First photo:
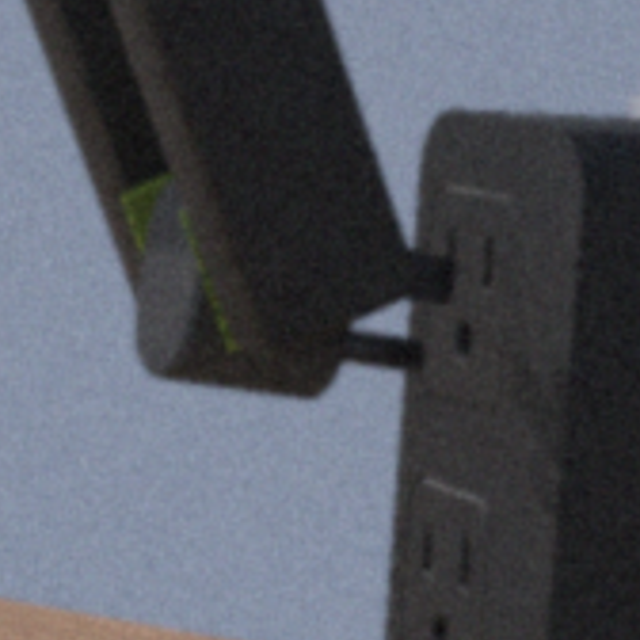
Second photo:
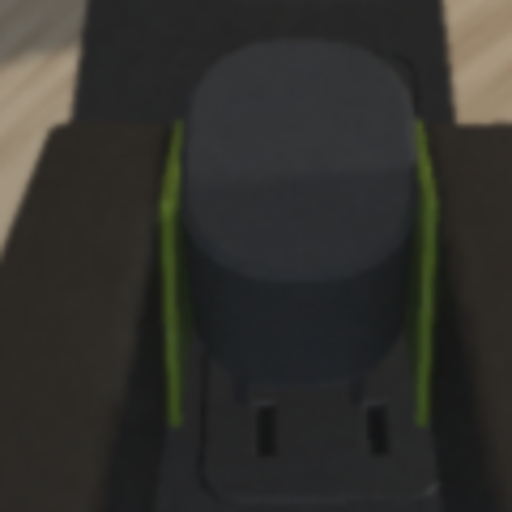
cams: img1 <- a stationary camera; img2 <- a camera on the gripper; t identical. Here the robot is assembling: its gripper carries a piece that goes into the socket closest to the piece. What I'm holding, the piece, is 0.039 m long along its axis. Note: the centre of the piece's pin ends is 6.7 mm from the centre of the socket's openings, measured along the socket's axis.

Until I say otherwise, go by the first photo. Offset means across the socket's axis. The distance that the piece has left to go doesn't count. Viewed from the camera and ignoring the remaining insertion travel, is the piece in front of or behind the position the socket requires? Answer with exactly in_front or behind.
in_front
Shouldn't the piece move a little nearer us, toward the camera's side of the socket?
No
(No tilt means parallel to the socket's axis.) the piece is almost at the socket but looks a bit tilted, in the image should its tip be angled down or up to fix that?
its tip should be angled up.
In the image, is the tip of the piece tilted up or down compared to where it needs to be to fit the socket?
down
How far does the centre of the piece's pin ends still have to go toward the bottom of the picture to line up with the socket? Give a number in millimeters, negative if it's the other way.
-2.6
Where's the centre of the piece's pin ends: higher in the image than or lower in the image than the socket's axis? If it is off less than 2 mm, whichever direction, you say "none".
Lower
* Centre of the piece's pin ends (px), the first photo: (427, 314)
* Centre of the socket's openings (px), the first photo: (465, 296)
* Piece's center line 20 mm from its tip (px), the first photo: (294, 293)
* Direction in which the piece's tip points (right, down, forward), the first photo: [0.92, 0.10, 0.37]
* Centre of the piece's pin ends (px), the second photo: (298, 342)
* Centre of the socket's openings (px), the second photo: (320, 391)
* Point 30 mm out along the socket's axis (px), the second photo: (324, 231)
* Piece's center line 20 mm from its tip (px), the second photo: (298, 252)
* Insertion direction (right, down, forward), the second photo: [0.00, 0.76, 0.65]
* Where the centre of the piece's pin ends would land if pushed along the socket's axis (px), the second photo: (298, 375)
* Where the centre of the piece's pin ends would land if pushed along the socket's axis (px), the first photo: (471, 315)
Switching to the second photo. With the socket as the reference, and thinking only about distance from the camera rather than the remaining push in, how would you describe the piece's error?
Further from the camera than the target
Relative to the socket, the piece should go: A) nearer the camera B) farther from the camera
A
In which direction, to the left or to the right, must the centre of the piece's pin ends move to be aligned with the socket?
Right
